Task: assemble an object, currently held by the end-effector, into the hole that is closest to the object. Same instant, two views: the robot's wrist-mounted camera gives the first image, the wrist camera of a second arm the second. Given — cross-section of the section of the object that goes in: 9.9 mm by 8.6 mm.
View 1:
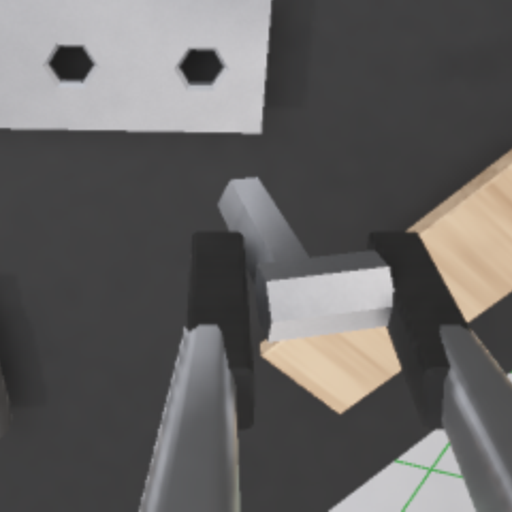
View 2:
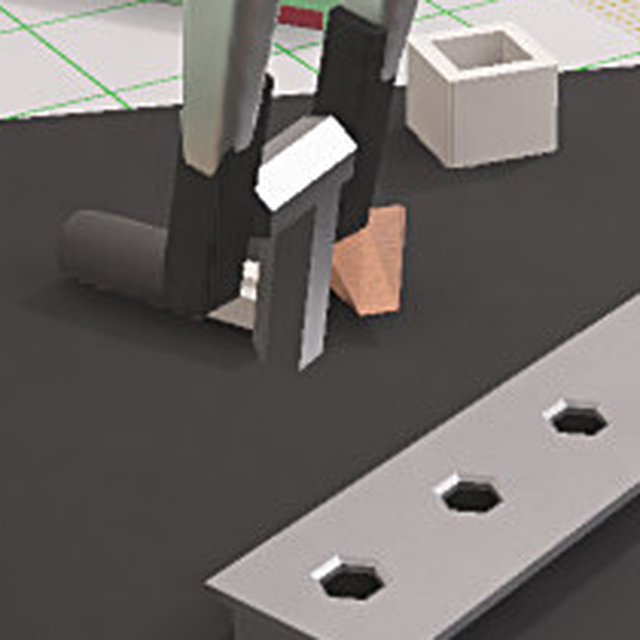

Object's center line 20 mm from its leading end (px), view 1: (271, 250)
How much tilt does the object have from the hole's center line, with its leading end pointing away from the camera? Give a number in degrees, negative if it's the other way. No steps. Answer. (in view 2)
15
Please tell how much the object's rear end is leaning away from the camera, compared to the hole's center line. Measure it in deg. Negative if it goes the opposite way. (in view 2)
-15
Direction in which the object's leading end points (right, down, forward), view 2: [-0.14, 0.66, 0.74]
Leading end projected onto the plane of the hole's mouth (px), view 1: (230, 89)
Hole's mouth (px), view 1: (201, 69)
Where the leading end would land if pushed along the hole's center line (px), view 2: (296, 586)
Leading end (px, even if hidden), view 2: (286, 349)
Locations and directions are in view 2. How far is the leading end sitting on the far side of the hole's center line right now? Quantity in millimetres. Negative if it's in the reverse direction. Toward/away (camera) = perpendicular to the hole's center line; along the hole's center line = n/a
-2
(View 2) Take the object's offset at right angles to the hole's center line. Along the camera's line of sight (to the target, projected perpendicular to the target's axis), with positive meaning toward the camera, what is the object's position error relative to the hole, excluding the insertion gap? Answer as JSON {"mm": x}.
{"mm": 2}
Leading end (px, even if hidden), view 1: (243, 200)
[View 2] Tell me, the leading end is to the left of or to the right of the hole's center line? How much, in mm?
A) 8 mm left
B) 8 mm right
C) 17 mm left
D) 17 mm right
A
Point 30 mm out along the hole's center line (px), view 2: (347, 409)
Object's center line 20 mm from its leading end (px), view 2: (296, 244)
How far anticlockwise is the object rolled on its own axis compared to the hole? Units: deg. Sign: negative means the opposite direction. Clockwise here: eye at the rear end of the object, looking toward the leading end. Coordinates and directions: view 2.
3
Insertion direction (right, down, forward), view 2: [-0.02, 0.83, 0.55]
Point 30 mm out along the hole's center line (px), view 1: (205, 141)
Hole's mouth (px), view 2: (351, 577)
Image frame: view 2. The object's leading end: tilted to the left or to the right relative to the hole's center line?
Left
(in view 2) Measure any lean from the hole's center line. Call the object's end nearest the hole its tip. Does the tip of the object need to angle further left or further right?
Further right
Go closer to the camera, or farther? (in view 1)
Closer.
